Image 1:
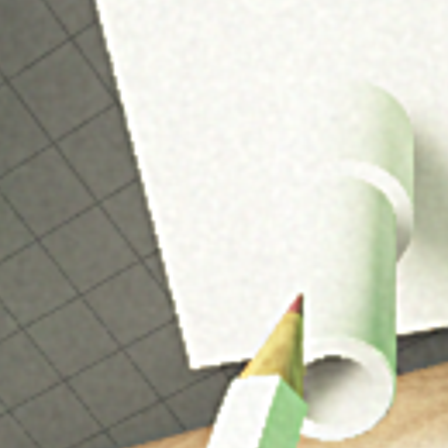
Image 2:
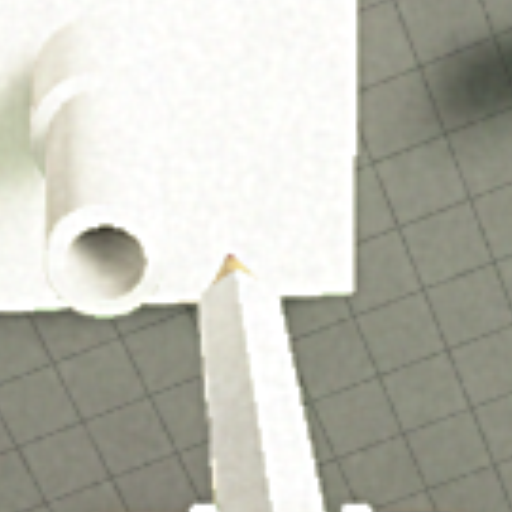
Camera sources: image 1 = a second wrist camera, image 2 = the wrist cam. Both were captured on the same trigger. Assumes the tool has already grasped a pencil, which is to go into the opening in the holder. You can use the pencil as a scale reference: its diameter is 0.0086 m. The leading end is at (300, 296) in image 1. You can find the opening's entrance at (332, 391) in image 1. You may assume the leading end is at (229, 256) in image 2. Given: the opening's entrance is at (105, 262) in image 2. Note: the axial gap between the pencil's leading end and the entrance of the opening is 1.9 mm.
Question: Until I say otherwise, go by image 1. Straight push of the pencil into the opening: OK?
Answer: No. Tilt the pencil's back end 8° to the right and 4° nearer to the camera, pivoting on its leading end. Shift the pencil 3.8 mm to the right and 12.7 mm further from the camera. Then slide it straight in.

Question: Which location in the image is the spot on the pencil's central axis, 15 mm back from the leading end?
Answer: (272, 383)

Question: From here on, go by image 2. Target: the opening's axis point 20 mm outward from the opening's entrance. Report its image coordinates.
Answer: (108, 349)

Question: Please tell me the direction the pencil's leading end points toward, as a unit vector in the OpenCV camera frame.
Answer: [0.01, -0.31, 0.95]

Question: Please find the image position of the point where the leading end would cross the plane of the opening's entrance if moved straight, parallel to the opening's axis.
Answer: (228, 248)

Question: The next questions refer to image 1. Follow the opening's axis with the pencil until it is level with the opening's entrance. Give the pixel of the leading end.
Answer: (301, 286)

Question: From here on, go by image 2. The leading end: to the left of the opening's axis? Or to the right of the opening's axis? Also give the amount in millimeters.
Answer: 13.3 mm right

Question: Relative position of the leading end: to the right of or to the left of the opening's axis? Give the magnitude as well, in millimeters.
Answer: 13.3 mm right
